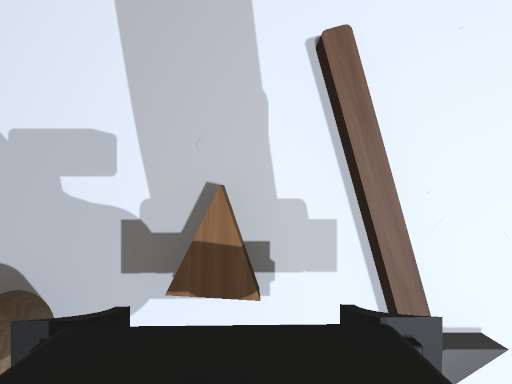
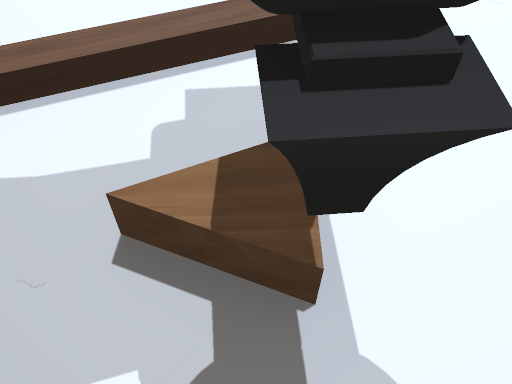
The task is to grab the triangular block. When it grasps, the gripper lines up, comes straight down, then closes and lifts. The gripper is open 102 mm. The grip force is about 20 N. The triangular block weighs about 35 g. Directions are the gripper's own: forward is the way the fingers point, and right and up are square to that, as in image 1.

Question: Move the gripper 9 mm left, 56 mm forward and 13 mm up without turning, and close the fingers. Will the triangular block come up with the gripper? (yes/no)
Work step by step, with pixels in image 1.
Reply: Open fingertips: [149, 263] and [301, 262]
Their height above the table: 15 mm
Way in: clear.
The fingers overlap it by 11 mm from their tips.
Width at the pads: 50 mm
Once gripped, the pads press on it about 25° from head-on.
Weight: about 35 g
Center of mass: [217, 255], 4 mm horizontally from the middle of where it's gripped
The pads can hold that.
Answer: yes
